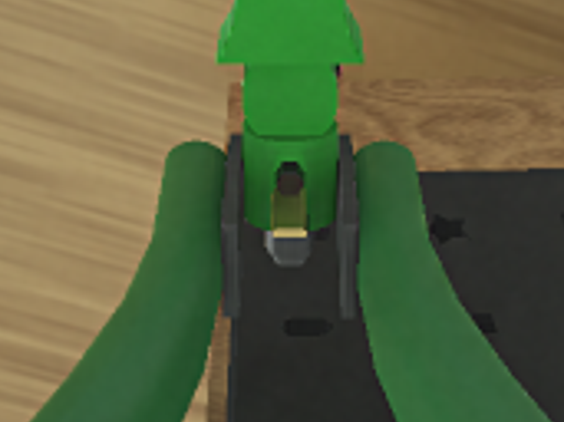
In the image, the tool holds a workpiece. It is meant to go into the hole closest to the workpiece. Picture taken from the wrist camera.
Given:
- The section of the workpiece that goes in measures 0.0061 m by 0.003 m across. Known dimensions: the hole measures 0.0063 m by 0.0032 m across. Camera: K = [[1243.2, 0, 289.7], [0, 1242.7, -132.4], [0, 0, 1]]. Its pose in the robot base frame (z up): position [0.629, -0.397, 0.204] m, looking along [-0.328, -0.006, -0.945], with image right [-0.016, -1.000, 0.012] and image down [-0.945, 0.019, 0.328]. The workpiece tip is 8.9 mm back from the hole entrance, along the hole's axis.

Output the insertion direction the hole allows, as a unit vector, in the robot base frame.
[-1.00, 0.00, 0.00]

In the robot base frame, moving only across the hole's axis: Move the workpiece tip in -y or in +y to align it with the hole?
-y

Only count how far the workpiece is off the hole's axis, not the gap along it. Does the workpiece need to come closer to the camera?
Yes.

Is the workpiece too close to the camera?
No.

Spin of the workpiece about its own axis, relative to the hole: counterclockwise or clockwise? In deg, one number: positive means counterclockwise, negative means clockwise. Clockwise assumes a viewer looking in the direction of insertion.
-0.9

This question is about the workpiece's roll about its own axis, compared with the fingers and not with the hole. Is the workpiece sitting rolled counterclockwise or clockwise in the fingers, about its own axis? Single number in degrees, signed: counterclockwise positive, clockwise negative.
-0.3

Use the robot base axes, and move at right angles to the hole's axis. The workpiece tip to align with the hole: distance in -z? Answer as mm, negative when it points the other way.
-1.3

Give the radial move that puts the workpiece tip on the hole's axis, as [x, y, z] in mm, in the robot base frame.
[0.0, -1.8, 1.3]
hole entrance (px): (306, 327)
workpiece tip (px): (290, 260)
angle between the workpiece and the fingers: 90.0 degrees
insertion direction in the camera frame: [0.02, 0.94, 0.33]
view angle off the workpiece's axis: 54.0 degrees
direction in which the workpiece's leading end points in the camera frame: [0.00, 0.95, 0.32]
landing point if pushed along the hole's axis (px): (291, 320)
